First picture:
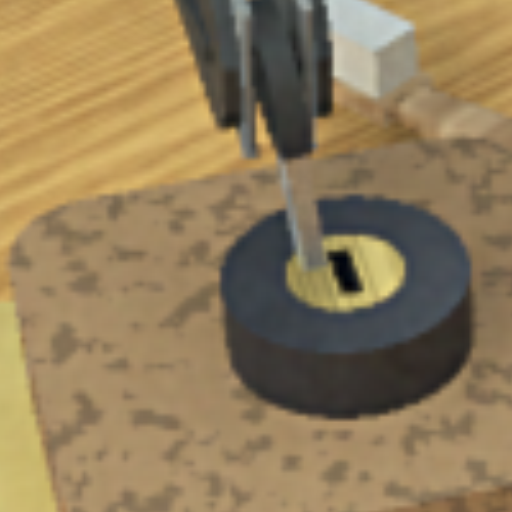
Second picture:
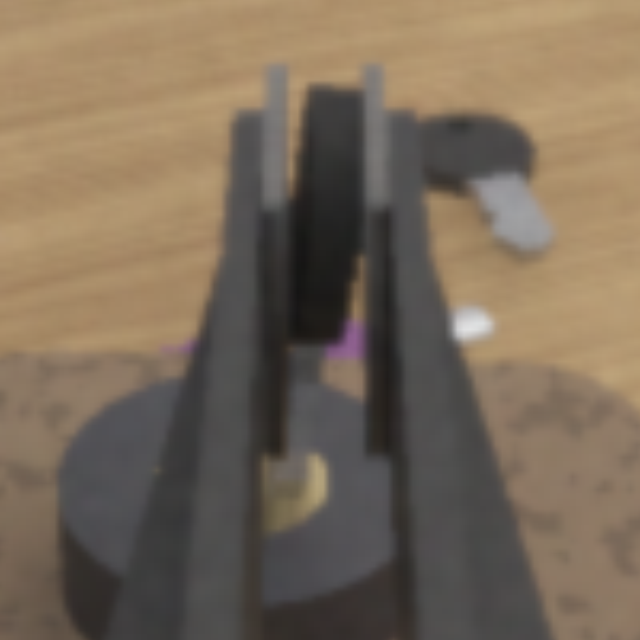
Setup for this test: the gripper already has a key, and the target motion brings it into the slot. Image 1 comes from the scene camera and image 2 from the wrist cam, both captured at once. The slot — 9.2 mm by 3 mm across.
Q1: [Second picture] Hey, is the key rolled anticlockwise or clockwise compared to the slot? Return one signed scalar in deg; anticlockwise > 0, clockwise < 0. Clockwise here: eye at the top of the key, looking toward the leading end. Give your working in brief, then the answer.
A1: Across its leading end, its midline runs from (269, 487) to (301, 489)
Matched to the slot, that would run from (269, 487) to (301, 490)
So it's rolled about 2° anticlockwise
=> 2

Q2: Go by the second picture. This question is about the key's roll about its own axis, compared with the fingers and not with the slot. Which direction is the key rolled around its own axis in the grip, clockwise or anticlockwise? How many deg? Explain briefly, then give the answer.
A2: Across its leading end, its midline runs from (269, 487) to (301, 489)
Square in the fingers, that would run from (269, 487) to (301, 490)
So it's rolled about 2° anticlockwise
=> anticlockwise, 2 degrees

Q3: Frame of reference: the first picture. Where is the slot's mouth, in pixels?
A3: (345, 272)

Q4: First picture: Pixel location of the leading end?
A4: (312, 265)

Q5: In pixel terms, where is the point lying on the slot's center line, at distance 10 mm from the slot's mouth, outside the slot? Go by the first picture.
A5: (340, 209)

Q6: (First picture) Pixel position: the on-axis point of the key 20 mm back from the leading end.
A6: (286, 135)

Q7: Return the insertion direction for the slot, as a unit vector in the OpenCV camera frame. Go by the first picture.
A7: [0.00, 0.75, 0.66]

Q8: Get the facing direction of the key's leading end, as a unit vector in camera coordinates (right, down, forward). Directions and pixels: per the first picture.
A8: [0.08, 0.76, 0.64]

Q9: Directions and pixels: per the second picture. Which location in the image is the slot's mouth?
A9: (240, 479)

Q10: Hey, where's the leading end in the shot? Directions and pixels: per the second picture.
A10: (285, 488)

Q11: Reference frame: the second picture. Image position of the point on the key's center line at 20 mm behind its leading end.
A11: (312, 302)

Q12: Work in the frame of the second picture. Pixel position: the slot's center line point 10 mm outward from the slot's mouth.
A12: (242, 386)

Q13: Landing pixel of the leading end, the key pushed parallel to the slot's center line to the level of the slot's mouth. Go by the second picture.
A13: (285, 494)

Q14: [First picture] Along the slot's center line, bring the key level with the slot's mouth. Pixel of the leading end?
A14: (312, 268)
